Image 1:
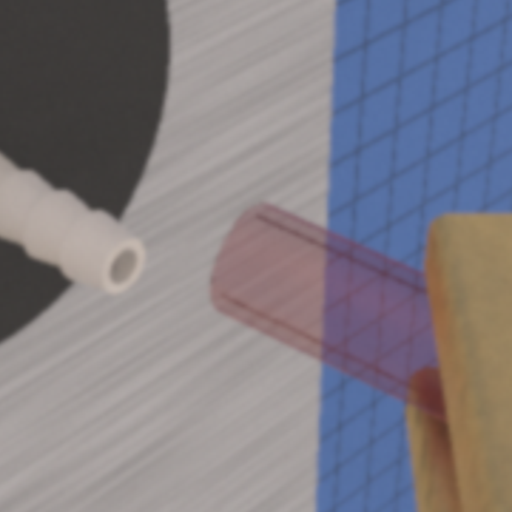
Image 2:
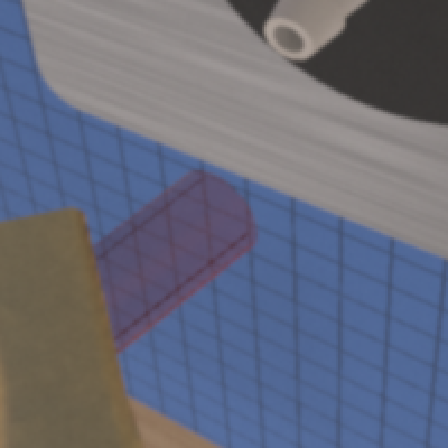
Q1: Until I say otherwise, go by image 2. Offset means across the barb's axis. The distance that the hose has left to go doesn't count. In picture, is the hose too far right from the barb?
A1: Yes
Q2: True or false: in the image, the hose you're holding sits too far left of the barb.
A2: False
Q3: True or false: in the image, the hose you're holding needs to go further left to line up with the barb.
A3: True
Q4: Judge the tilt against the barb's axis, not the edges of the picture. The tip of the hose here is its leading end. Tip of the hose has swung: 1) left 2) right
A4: 2
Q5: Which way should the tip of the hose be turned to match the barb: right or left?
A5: Left
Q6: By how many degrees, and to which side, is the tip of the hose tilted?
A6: 11° to the right
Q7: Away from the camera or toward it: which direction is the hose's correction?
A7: Toward the camera.
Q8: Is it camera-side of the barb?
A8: No.
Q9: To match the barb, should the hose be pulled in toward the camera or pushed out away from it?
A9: Pulled in
